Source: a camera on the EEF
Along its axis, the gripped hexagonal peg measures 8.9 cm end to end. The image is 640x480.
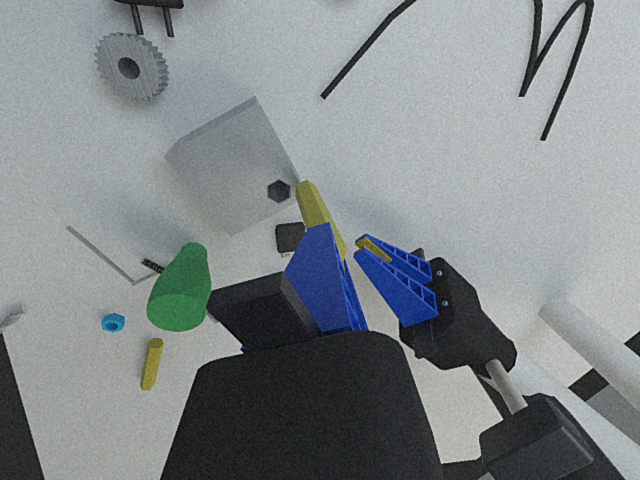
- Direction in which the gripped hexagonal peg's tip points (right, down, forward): [-0.20, -0.53, 0.82]

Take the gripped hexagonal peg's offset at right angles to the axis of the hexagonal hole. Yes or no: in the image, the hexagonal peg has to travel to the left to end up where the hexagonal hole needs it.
Yes

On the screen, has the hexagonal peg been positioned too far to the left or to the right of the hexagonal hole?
It has been positioned too far to the right.
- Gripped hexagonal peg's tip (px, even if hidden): (305, 190)
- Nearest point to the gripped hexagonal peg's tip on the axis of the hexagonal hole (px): (279, 196)
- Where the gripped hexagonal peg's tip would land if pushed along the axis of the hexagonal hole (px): (303, 185)
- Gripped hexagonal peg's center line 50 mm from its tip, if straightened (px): (317, 220)
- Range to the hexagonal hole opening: 23.6 cm
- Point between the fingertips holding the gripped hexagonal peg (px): (327, 243)
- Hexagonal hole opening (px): (278, 192)

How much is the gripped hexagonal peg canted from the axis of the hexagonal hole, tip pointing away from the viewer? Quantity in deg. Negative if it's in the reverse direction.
1

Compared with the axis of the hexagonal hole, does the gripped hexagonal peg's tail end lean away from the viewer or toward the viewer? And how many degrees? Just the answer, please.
Toward, 1°
